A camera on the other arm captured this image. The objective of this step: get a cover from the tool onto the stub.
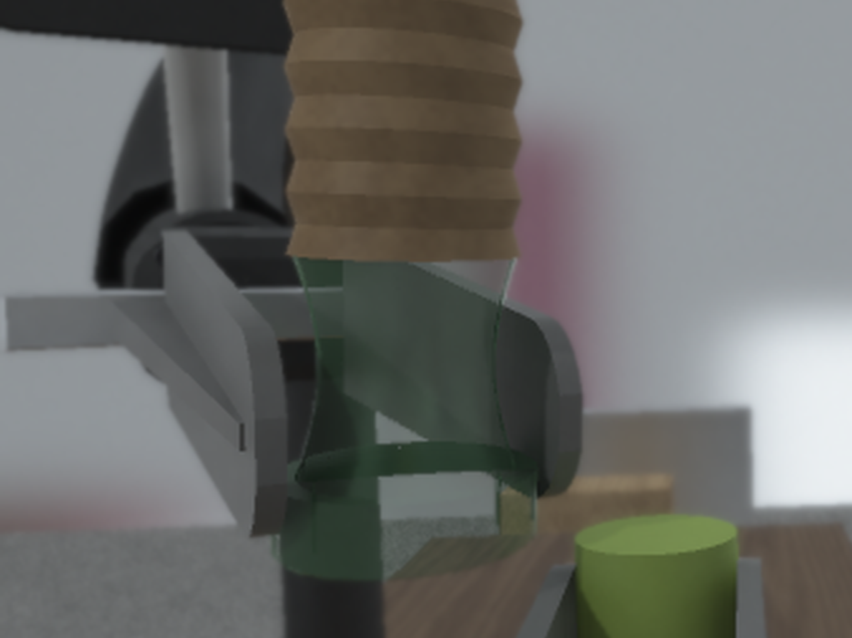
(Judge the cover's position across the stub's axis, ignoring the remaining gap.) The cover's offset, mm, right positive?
-29 mm

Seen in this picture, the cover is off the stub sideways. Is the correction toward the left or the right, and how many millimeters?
Toward the right, 29 mm

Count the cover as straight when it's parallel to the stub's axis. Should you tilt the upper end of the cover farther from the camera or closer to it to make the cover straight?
farther

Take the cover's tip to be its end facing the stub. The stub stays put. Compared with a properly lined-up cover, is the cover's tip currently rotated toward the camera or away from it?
The tip is rotated 4° away from the camera.

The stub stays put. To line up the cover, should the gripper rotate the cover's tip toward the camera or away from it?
Rotate the tip 4° toward the camera.

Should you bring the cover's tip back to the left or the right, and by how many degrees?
The right, 2°

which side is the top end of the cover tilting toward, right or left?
right
